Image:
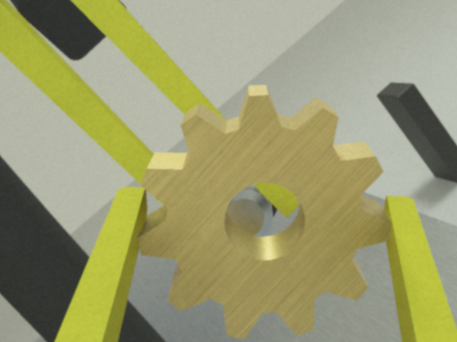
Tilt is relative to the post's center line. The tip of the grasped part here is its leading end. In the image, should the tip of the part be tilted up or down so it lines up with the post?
down
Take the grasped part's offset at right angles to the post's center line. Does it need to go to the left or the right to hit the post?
left
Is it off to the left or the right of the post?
right
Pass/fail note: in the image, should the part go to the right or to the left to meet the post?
To the left
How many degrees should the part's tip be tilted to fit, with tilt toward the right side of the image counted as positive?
1.9°
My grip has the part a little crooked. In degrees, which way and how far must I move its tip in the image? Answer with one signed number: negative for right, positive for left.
-1.9°
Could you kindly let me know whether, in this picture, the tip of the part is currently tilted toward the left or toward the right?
The tip is tilted toward the left.
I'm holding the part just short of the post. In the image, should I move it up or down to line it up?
down
